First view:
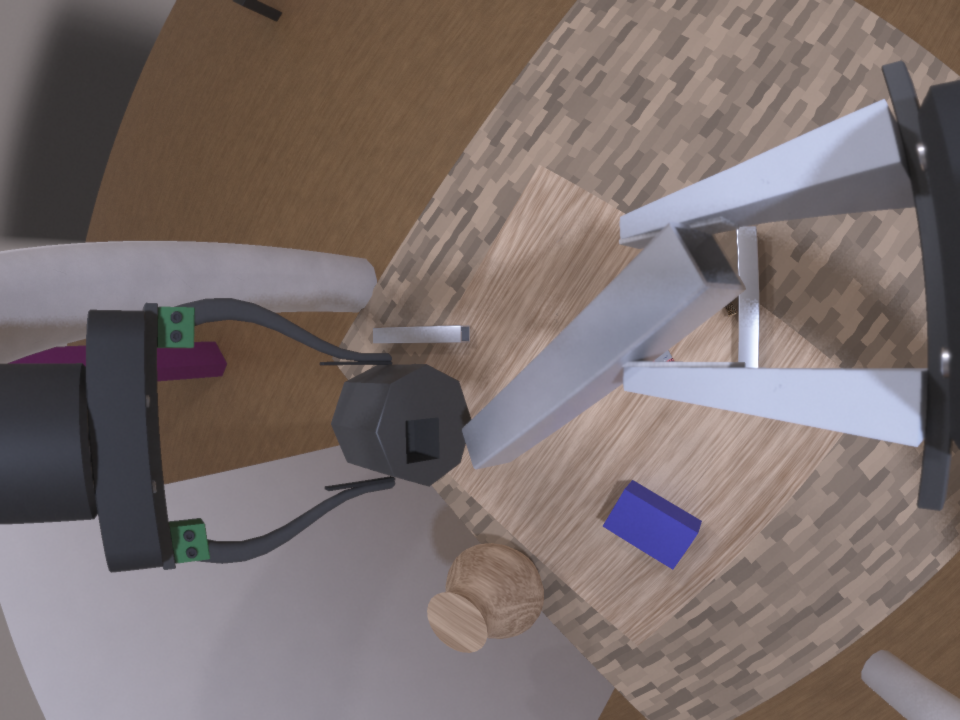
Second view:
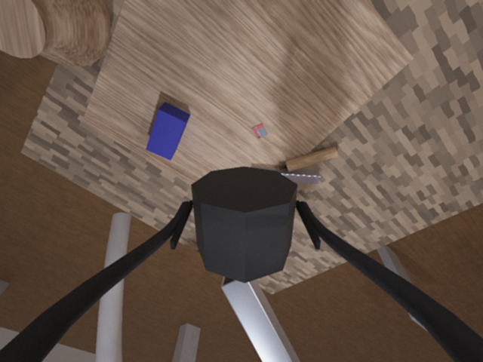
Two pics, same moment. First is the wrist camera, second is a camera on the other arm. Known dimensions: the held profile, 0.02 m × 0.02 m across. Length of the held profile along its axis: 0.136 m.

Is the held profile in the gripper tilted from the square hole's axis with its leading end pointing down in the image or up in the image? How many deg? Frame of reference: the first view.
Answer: 23° down
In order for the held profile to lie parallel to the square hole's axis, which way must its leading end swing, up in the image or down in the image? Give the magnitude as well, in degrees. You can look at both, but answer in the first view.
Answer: 23° up
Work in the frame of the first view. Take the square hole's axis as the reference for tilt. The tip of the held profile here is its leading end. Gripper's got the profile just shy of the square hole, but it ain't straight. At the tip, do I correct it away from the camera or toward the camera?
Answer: Toward
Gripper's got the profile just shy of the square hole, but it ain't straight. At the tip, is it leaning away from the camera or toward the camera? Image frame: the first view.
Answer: Away
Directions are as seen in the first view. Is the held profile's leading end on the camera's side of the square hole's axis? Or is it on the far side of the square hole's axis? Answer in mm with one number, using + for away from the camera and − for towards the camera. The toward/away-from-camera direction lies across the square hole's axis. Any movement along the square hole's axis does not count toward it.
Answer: 10.7
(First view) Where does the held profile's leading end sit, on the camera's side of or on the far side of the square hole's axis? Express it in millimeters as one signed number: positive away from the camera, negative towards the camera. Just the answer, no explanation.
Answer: 10.7
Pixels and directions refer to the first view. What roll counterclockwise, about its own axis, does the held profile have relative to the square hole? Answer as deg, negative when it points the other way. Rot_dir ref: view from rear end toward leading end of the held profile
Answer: 0
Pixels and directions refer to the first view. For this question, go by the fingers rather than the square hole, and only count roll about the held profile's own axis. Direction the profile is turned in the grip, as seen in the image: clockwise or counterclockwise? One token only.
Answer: counterclockwise
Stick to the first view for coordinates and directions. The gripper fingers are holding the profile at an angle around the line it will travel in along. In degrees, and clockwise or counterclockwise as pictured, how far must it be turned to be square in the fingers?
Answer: 5 degrees, clockwise
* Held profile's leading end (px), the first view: [487, 445]
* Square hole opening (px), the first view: [422, 440]
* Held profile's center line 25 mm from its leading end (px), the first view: [512, 424]
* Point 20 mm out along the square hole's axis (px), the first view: [450, 444]
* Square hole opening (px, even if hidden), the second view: [233, 249]
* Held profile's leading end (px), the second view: [234, 274]
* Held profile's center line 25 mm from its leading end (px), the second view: [250, 303]
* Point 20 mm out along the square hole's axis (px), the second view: [234, 273]
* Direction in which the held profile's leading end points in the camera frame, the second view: [-0.46, -0.88, -0.08]
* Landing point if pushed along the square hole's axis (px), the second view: [234, 238]
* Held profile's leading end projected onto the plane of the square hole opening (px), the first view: [440, 438]
